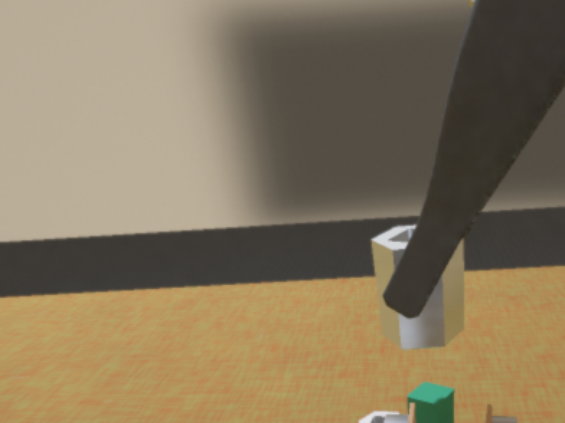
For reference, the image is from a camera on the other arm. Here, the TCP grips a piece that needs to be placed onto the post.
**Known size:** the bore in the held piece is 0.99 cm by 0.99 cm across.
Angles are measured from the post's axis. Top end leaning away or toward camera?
toward
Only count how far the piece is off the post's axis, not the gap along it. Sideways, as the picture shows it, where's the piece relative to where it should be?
Too far left
